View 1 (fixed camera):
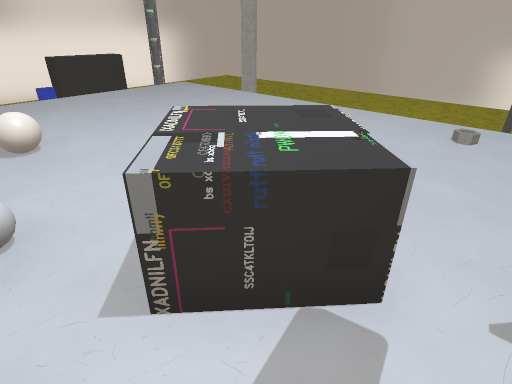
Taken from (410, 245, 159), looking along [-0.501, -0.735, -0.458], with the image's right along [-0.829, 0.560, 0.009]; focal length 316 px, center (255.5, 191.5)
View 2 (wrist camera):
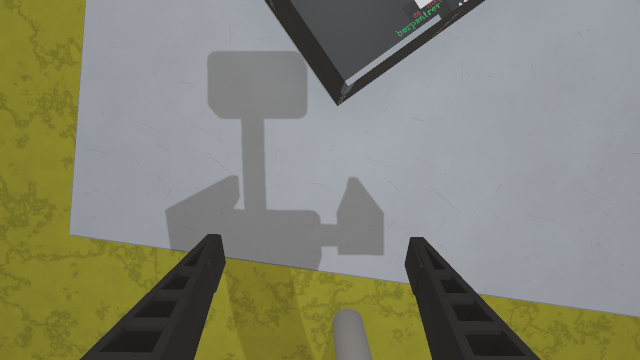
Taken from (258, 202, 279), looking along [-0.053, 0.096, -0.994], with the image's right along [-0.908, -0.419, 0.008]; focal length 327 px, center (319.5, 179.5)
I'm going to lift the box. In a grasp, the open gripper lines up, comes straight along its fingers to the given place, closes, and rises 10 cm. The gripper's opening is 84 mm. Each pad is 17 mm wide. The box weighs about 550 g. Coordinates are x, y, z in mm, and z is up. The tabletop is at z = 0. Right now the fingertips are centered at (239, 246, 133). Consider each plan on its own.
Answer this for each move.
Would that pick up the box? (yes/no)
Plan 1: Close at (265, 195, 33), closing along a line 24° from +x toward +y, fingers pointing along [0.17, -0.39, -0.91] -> no
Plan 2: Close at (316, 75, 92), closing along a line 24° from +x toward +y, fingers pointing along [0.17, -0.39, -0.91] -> no
